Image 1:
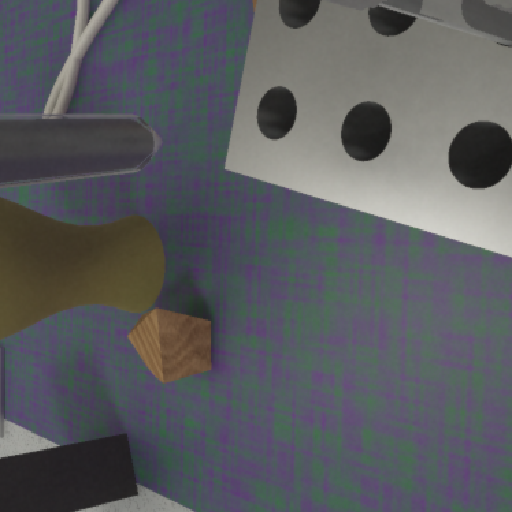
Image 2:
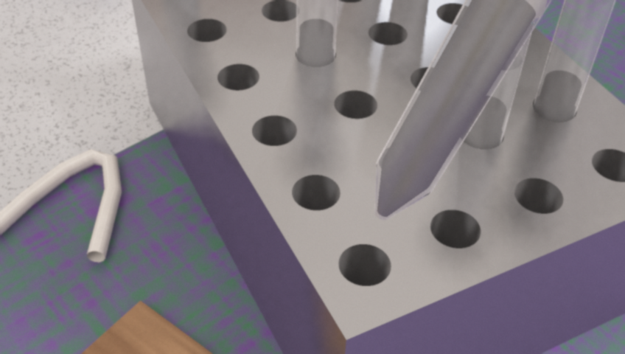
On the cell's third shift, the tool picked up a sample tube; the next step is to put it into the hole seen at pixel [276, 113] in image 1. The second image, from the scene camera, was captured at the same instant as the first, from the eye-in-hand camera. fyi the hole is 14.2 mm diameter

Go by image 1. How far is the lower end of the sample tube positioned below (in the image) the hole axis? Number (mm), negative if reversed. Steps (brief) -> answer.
Tip at (156, 141), hole at (276, 113)
Gap along the axis ≈ 34.8 mm
Pushed straight in, it lands at (255, 151)
Its miss has a component of 40.9 px toward the bottom of the picture
Scale that way ≈ 3.73 px/mm
Offset = 40.9 / 3.73 = 11.0 mm
So: 11.0
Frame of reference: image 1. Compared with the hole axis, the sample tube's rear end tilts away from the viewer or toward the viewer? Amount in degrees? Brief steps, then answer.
If it were straight, the sample tube would be seen about 52° from end-on
It's seen about 31° from end-on
Its rear end leans 52 - 31 = 21° toward the viewer, so its tip points away from the viewer
So: Toward, 21 degrees
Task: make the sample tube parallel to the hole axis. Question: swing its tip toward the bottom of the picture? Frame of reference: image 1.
Yes
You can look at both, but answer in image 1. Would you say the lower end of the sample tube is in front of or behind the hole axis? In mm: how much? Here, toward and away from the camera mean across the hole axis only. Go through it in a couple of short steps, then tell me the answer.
Image 1: tip at (156, 141), hole at (276, 113)
Image 2: tip at (381, 214), hole at (364, 264)
Let g be the gap along the axis, d the offset away from image 1's camera, and s the offset downward in image 1
s ≈ 10.9 mm
In image 1 it looks 27.7 mm out along the axis: 0.69 g + 0.73 d - 0.03 s = 27.7
In image 2 it looks 11.6 mm out along the axis: 0.61 g - 0.5 d - 0.62 s = 11.6
Solving: g = 34.7 mm, d = 5.6 mm
So: Behind, 5.6 mm
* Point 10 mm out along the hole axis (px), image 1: (249, 109)
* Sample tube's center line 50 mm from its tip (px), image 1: (20, 149)
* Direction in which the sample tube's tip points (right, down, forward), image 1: [0.53, -0.13, 0.84]
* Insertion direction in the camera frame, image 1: [0.79, 0.00, 0.61]
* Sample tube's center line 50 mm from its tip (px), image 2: (491, 28)
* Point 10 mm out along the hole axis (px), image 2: (367, 241)
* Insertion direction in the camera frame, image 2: [-0.02, 0.69, 0.73]
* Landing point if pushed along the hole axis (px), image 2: (370, 302)
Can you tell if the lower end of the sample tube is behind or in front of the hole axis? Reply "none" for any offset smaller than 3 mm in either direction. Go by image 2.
In front
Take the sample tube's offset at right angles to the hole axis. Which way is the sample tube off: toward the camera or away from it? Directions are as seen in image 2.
Toward the camera, 12.0 mm.
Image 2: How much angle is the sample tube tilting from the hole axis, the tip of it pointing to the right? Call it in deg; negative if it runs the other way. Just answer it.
-19
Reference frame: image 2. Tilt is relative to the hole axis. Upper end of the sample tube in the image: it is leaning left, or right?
right
